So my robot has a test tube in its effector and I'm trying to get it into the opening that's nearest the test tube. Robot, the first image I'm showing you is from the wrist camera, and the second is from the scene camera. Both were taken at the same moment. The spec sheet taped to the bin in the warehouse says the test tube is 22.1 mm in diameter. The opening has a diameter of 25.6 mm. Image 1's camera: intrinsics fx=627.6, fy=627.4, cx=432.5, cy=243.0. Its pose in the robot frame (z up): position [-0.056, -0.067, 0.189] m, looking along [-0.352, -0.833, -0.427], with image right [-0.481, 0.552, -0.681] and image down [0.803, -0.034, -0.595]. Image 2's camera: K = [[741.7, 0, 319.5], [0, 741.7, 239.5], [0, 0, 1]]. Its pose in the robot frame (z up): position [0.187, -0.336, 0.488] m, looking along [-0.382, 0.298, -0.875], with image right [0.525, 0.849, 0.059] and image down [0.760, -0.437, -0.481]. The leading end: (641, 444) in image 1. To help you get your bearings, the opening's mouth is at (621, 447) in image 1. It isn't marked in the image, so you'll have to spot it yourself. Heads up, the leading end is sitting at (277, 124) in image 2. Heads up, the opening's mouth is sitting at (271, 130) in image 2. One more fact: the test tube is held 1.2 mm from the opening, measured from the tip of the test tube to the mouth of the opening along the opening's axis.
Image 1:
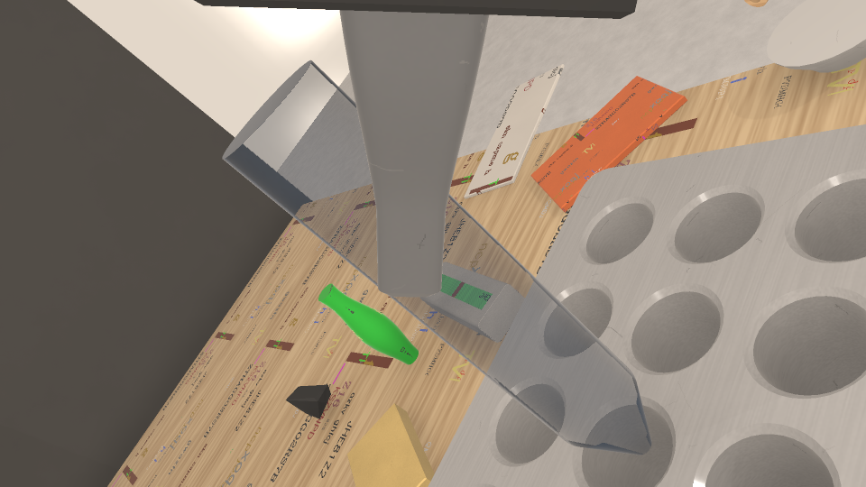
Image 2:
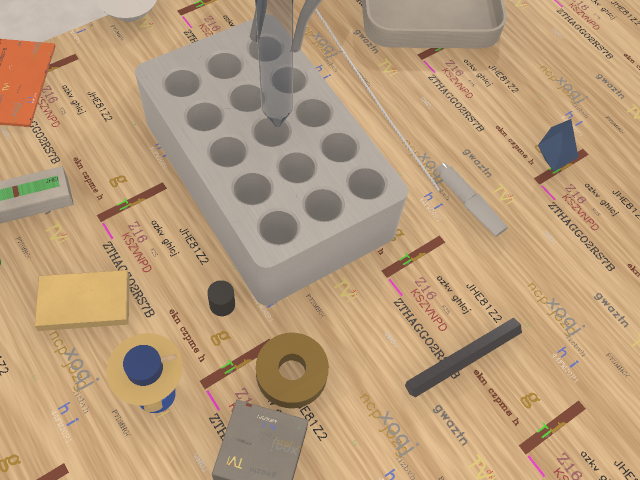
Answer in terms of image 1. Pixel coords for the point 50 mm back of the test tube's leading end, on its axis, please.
(511, 328)

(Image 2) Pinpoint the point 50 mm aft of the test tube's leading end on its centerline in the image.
(276, 76)

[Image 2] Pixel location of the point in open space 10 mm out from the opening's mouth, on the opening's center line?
(271, 121)

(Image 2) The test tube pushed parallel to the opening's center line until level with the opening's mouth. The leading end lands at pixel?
(277, 125)

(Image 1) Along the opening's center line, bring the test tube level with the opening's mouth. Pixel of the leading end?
(644, 446)

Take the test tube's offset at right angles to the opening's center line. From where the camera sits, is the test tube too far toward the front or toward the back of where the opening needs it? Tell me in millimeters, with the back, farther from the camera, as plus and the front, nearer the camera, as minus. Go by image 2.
+5 mm

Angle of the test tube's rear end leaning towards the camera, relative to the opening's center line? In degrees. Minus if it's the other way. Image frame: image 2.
-1

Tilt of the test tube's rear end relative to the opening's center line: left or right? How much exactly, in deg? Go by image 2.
left, 1°

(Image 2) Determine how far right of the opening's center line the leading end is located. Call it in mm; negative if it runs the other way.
4

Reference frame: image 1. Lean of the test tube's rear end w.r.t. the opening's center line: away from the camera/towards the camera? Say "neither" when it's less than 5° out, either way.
neither

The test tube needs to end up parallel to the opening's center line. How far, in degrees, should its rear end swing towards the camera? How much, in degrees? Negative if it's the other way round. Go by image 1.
1
